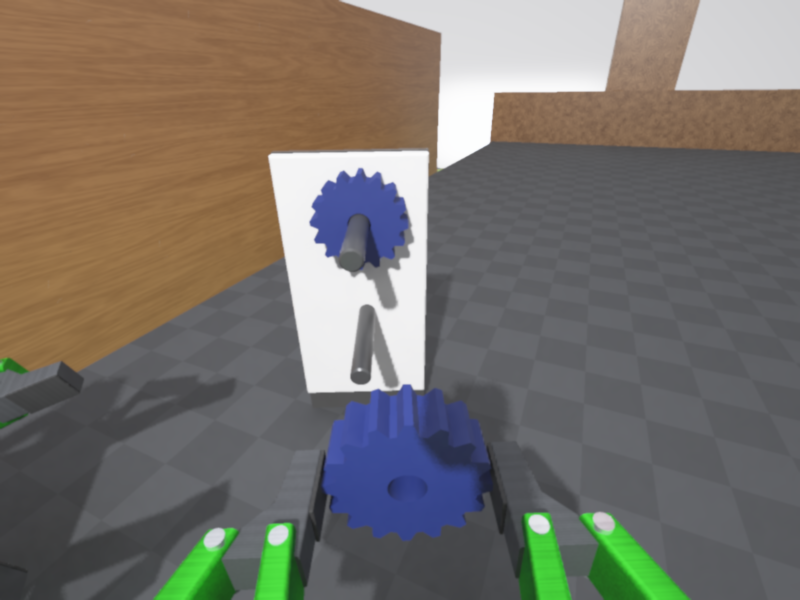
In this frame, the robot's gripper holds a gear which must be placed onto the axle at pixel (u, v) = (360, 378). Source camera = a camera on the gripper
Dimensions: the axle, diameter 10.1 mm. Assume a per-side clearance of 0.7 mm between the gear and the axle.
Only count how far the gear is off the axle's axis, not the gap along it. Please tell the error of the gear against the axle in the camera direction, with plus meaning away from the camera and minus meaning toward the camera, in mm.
-19 mm
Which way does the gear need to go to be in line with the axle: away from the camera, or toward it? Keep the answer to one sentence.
It needs to go away from the camera.
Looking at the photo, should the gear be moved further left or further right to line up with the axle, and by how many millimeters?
Further left, 18 mm
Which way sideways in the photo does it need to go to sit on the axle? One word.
left
